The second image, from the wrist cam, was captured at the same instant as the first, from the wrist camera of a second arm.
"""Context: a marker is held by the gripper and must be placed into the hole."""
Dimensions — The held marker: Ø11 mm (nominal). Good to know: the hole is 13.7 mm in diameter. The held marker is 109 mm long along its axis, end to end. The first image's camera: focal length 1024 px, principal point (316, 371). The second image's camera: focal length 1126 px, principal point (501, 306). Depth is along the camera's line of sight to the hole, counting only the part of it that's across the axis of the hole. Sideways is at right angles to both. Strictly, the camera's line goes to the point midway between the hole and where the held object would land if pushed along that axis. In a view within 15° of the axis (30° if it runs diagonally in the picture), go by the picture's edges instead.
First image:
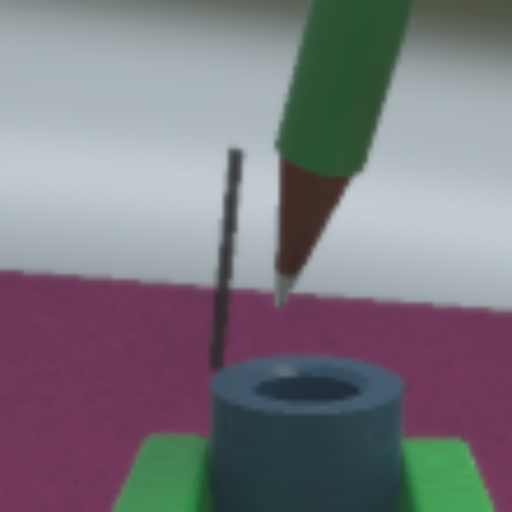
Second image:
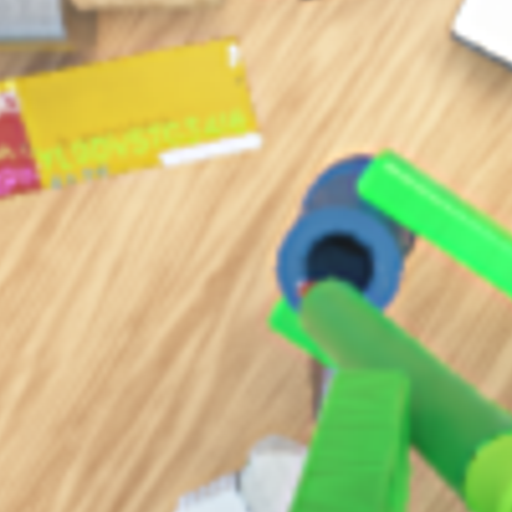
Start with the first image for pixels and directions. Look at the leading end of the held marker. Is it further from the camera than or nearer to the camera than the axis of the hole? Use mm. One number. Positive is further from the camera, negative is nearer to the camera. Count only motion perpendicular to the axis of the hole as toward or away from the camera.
4.5
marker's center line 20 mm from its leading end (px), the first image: (317, 164)
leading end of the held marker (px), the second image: (302, 284)
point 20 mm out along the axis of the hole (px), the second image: (326, 298)
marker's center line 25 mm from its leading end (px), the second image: (336, 317)
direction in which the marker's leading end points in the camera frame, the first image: [-0.26, 0.81, 0.53]
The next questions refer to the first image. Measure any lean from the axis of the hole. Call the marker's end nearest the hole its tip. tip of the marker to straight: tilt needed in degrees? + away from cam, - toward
-17°
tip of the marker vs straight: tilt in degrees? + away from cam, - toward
+17°
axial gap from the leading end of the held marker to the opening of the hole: 8.8 mm
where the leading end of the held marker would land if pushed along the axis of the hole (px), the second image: (308, 272)
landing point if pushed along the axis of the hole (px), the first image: (277, 371)
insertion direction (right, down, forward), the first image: [-0.02, 0.96, 0.29]
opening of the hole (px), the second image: (338, 269)
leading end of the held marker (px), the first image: (277, 306)
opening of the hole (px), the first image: (306, 382)
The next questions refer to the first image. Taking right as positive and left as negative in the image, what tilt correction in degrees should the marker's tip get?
13°
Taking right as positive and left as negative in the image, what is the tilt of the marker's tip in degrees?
-13°
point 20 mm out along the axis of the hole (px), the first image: (309, 225)
